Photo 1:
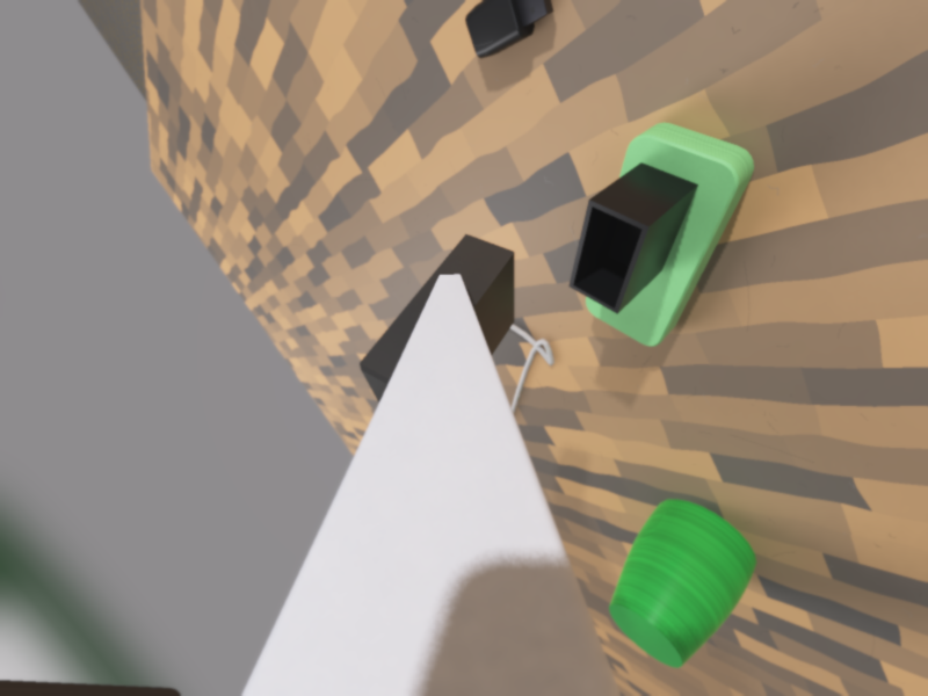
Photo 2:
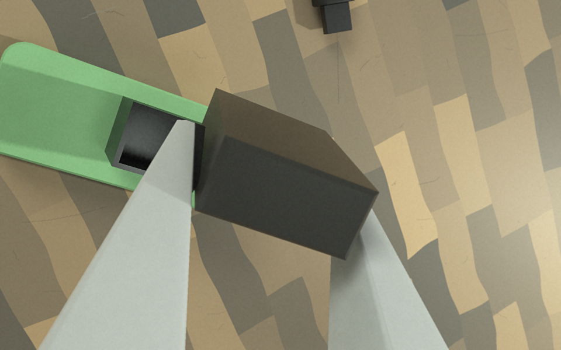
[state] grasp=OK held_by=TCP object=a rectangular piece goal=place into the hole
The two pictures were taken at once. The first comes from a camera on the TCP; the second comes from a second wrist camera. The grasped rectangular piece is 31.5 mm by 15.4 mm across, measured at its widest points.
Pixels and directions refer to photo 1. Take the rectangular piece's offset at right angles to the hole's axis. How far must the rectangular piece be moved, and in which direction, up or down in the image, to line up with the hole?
17.3 mm down
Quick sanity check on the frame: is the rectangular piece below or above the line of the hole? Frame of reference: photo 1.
Above
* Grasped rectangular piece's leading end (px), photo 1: (493, 278)
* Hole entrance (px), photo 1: (604, 260)
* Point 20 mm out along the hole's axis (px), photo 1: (570, 288)
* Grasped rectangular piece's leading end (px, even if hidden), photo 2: (260, 135)
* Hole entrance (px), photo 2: (178, 151)
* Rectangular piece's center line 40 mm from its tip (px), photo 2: (282, 185)
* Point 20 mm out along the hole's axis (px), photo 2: (191, 161)
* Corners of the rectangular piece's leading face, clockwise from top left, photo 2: (217, 91), (320, 131), (300, 175), (199, 138)
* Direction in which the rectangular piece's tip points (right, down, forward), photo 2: [-0.14, -0.32, 0.94]
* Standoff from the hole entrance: 42.5 mm
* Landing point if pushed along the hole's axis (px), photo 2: (220, 120)
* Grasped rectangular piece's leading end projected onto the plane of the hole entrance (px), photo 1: (574, 219)
